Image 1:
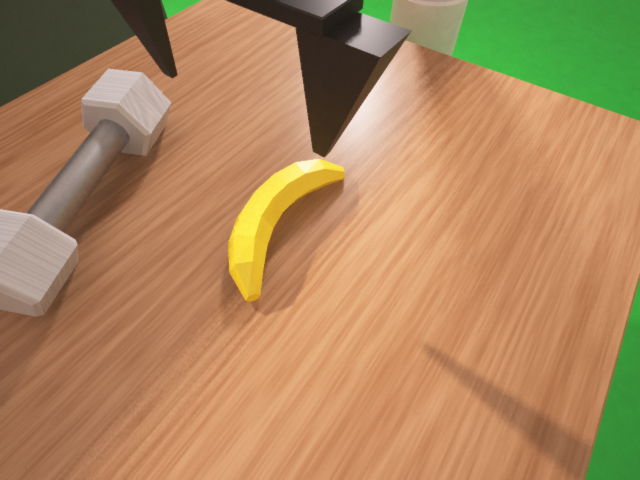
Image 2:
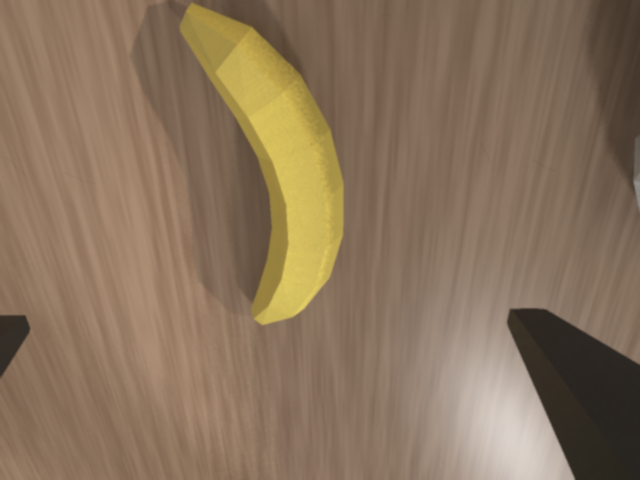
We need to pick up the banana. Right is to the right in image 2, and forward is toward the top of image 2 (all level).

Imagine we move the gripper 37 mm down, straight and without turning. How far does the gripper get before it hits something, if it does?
All the way

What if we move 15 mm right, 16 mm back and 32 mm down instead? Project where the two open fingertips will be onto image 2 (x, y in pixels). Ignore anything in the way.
(160, 293) and (513, 288)

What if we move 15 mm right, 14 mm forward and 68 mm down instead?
(177, 145) and (490, 141)

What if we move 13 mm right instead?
(92, 321) and (571, 314)

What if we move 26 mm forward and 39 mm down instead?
(77, 135) and (473, 131)

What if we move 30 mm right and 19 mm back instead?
(191, 388) and (628, 382)

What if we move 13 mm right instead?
(91, 321) and (570, 314)

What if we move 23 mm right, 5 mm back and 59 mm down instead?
(202, 215) and (512, 211)
